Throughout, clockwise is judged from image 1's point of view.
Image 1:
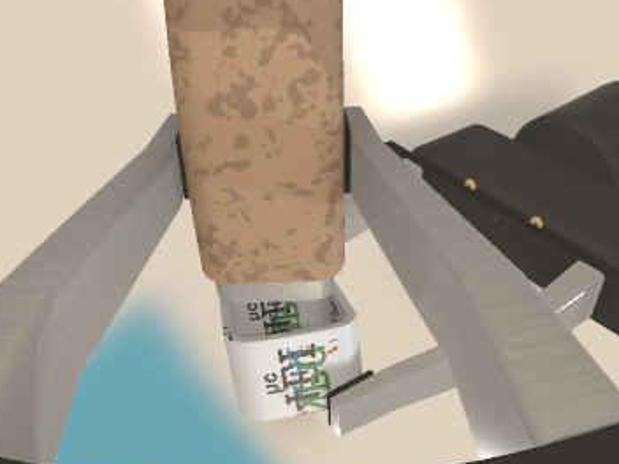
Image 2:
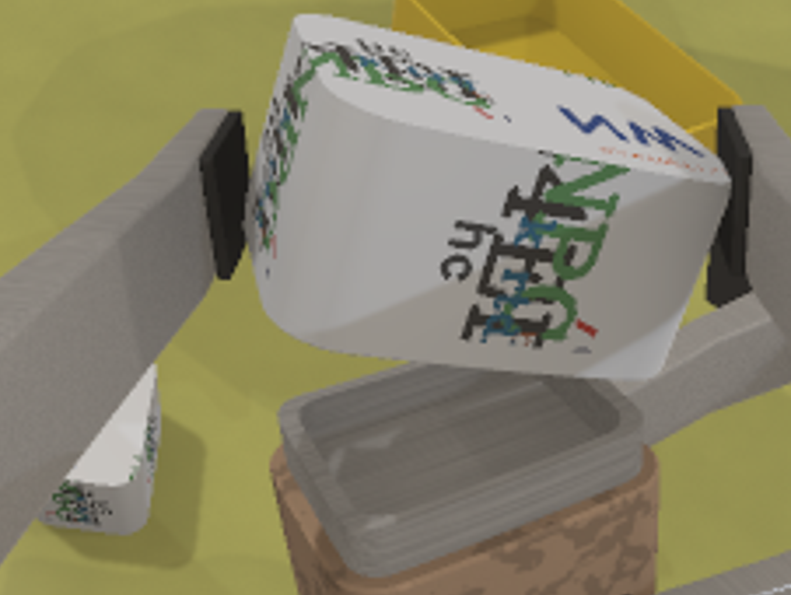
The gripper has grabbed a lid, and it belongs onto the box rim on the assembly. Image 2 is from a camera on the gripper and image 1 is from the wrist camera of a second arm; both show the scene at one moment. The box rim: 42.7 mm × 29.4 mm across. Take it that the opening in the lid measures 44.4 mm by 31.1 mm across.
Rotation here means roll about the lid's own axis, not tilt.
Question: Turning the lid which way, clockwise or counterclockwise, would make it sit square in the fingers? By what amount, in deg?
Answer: 21 deg counterclockwise

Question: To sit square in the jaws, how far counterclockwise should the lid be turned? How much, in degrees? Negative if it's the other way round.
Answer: +21
